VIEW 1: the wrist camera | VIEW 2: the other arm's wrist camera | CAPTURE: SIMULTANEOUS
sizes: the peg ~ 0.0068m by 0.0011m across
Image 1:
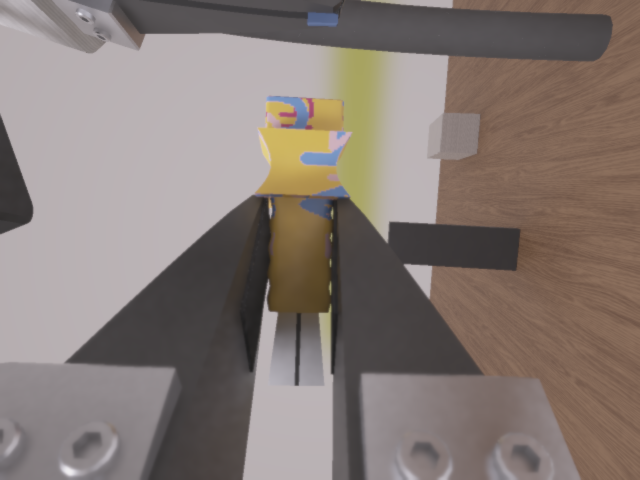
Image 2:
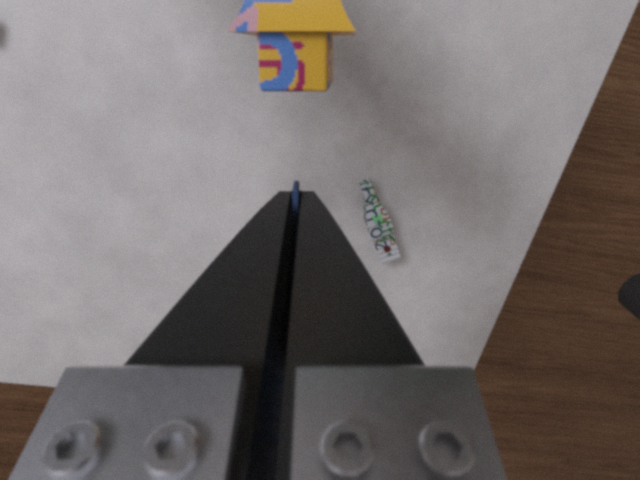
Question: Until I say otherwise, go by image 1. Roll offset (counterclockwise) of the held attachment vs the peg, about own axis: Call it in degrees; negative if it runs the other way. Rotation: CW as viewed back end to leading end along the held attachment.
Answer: -4
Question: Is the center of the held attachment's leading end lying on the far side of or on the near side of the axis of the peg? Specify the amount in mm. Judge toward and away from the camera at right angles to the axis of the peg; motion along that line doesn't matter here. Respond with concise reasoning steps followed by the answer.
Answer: Image 1: leading end at (304, 107), peg at (322, 25)
Image 2: leading end at (299, 87), peg at (295, 184)
Let g be the gap along the axis, d the offset away from image 1's camera, and s the offset to the right in image 1
s ≈ -3.5 mm
In image 1 it looks 16.7 mm out along the axis: 0.85 g + 0.52 d + 0.01 s = 16.7
In image 2 it looks 1.1 mm across the axis (right is positive): 1.0 d + 0.09 s = 1.1
Solving: g = 18.8 mm, d = 1.4 mm
So: far side, 1.4 mm
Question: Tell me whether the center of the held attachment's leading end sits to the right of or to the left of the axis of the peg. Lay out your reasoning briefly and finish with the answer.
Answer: Leading end at (304, 107), peg at (322, 25)
Gap along the axis ≈ 18.8 mm
Pushed straight on, it lands at (307, 28)
Its miss has a component of 15.4 px left
Scale that way ≈ 4.36 px/mm
Offset = 15.4 / 4.36 = 3.5 mm
So: left
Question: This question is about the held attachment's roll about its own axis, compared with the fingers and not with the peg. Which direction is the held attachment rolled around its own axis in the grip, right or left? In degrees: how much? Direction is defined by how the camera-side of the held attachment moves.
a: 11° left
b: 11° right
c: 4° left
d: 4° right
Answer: d
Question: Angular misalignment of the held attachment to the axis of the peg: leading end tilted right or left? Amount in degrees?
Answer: 0°
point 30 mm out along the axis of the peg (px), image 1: (319, 154)
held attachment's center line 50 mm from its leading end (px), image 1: (297, 330)
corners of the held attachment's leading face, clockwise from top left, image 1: (266, 94), (344, 99), (338, 118), (268, 114)
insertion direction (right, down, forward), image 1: [0.03, -1.00, 0.08]
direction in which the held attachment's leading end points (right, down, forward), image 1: [0.03, -1.00, 0.08]
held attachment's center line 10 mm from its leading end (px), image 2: (298, 24)
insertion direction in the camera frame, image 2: [0.00, 0.91, 0.40]
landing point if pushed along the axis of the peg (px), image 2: (301, 189)
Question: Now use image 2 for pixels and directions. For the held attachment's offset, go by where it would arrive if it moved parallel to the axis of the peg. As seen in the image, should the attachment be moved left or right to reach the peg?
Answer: Left
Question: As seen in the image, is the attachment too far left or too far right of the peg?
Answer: Too far right
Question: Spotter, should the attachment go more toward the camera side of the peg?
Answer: No
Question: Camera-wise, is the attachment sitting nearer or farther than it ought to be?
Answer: nearer
